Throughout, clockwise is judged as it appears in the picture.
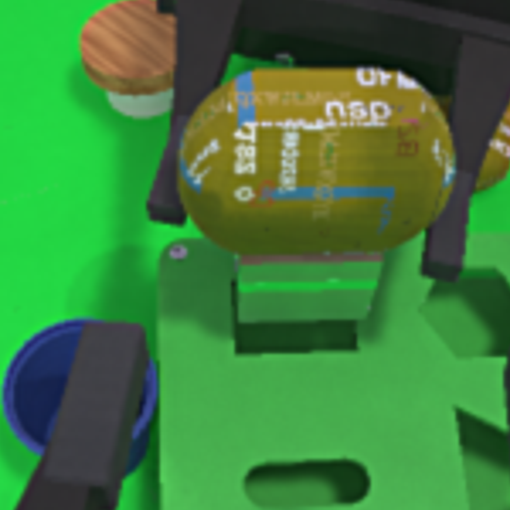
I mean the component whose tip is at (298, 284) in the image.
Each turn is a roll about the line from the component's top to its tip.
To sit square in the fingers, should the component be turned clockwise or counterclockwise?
Clockwise
